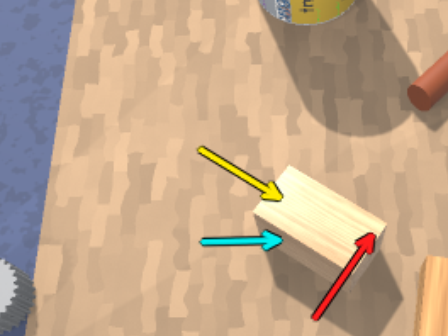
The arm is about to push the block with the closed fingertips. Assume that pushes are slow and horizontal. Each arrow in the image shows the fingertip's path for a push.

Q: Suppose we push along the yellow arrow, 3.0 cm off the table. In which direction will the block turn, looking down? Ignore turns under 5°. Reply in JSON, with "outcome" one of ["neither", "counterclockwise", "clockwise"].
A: {"outcome": "neither"}
